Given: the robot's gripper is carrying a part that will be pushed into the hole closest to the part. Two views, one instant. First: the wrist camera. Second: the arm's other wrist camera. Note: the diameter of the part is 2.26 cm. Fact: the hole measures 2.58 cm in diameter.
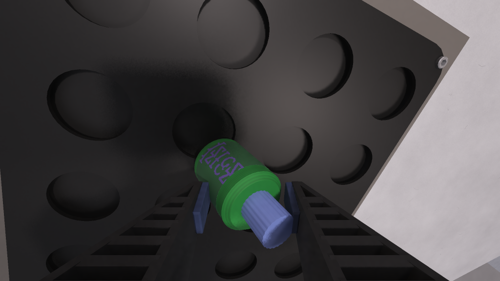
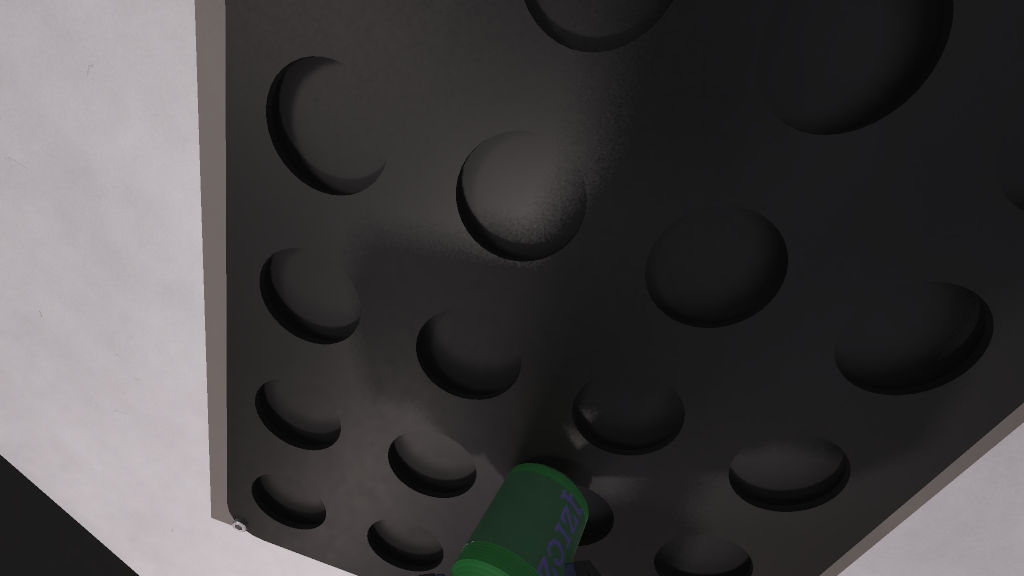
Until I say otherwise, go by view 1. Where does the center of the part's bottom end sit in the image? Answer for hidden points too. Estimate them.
(218, 160)
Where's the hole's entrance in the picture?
(205, 132)
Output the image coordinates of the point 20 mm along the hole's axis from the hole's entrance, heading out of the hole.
(207, 156)
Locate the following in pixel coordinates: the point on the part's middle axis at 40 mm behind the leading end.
(272, 224)
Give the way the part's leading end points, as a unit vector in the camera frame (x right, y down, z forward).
[-0.50, -0.38, 0.78]
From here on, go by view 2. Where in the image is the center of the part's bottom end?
(549, 491)
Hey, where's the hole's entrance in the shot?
(566, 515)
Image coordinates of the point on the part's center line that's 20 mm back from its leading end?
(515, 560)
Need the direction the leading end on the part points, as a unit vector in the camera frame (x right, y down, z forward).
[0.44, -0.40, 0.80]
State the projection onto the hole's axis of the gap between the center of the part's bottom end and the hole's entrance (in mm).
3.1 mm
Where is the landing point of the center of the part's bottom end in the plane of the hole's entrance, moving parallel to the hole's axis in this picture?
(550, 482)
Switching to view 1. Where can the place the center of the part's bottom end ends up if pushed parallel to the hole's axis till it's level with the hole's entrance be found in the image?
(218, 157)
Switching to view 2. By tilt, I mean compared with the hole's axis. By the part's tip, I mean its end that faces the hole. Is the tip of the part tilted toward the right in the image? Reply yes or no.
yes
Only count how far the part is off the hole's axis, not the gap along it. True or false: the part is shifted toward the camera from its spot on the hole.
True
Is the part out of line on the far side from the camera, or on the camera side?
On the camera side, 12.2 mm.
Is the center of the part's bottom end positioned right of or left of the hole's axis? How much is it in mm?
Left, 5.2 mm
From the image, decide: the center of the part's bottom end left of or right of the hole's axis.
Left
